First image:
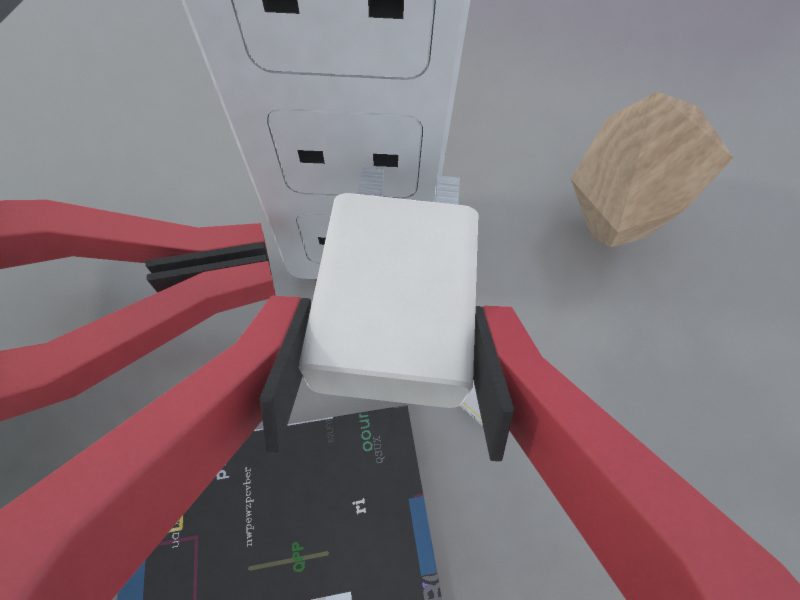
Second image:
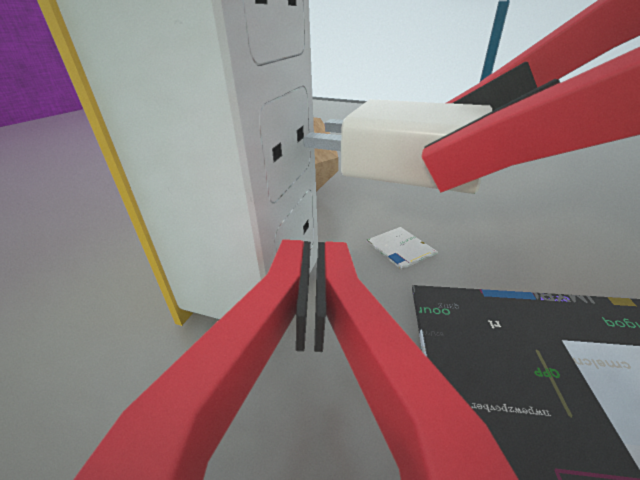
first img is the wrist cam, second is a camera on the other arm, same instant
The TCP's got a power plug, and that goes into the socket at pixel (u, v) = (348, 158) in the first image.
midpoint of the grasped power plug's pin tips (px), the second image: [317, 131]
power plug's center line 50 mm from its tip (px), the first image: [391, 333]
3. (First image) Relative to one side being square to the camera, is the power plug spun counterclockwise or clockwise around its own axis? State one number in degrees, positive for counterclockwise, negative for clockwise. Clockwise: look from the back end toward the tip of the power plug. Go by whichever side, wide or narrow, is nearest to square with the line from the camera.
2
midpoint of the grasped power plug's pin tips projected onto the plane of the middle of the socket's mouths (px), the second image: [307, 131]
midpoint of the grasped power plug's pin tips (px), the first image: [410, 175]
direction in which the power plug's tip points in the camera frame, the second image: [-0.92, -0.20, 0.33]
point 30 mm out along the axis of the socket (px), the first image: [338, 243]
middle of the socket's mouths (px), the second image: [289, 142]
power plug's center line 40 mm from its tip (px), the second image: [414, 141]
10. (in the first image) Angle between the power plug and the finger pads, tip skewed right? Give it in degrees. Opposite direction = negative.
4
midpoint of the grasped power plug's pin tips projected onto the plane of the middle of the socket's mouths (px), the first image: [411, 164]
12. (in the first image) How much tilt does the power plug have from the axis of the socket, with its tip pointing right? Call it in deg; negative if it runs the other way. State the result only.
4
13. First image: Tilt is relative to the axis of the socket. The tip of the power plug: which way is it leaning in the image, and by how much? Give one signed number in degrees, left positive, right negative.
-4°
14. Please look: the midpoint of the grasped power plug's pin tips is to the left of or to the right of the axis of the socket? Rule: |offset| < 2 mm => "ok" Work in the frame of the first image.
right
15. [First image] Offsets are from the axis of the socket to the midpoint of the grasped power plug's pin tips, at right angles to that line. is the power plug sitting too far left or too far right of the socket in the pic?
too far right
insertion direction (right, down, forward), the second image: [-0.95, -0.16, 0.28]
